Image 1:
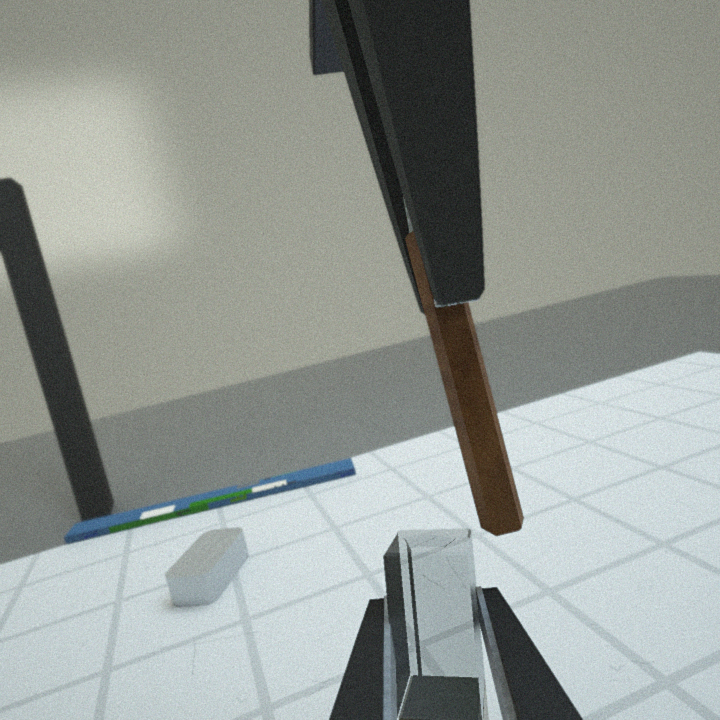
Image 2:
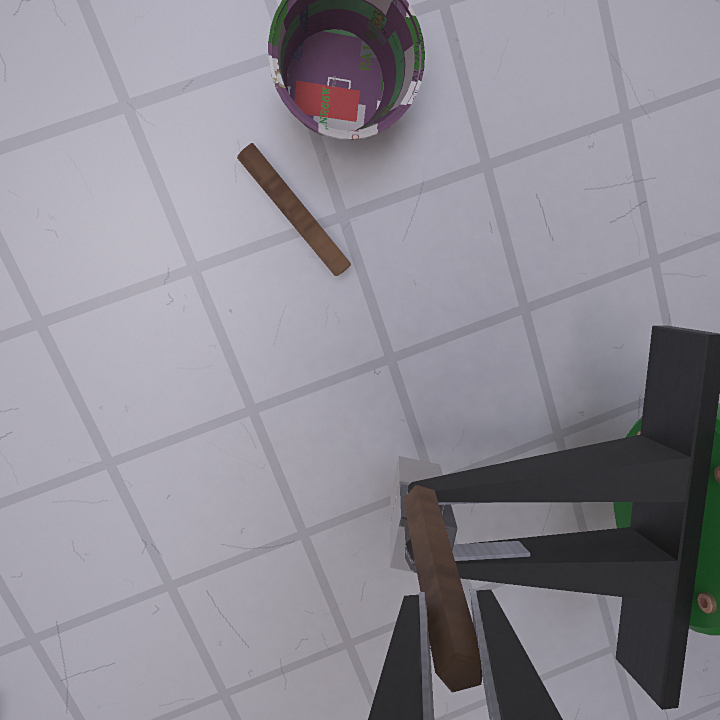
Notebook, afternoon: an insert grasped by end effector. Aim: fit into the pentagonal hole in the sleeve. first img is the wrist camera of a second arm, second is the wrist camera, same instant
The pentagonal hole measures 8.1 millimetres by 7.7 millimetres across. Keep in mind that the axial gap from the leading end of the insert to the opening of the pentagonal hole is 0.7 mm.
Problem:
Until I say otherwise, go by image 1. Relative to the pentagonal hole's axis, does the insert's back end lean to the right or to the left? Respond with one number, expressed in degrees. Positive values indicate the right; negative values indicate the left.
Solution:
-9

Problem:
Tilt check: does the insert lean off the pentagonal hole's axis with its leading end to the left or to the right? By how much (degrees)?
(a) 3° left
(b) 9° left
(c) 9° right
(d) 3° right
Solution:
c

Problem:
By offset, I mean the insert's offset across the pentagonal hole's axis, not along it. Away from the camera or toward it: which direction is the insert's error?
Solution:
Away from the camera.

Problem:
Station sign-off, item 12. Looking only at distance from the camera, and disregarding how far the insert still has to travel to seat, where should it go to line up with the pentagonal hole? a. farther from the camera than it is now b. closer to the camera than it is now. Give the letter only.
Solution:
b

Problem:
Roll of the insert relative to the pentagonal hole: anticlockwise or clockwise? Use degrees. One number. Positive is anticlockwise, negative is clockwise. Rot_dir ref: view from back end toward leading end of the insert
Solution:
10

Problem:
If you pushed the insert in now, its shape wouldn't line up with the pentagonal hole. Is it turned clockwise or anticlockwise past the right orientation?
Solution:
It's turned anticlockwise past it.

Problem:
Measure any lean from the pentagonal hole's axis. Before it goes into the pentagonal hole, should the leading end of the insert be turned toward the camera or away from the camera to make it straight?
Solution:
toward

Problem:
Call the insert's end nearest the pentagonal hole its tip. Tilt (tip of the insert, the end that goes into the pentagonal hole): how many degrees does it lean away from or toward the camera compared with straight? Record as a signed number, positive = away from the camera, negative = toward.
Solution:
6°
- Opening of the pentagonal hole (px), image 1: [429, 539]
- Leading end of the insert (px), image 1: [504, 528]
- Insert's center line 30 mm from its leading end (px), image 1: [458, 351]
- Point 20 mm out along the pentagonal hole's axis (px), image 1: [418, 417]
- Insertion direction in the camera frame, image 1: [0.09, 1.00, -0.03]
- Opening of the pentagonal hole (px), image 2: [423, 548]
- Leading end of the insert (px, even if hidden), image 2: [420, 497]
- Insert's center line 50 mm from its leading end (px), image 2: [461, 672]
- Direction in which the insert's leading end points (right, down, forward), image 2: [-0.02, -0.29, 0.96]
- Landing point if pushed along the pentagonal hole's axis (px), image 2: [419, 496]
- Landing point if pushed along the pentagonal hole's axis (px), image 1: [504, 532]

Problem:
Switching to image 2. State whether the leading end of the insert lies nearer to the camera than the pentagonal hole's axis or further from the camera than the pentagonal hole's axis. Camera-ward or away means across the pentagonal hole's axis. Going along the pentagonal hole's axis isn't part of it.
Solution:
Nearer

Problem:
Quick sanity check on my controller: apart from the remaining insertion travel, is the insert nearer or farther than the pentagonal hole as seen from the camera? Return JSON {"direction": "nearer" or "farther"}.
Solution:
{"direction": "nearer"}
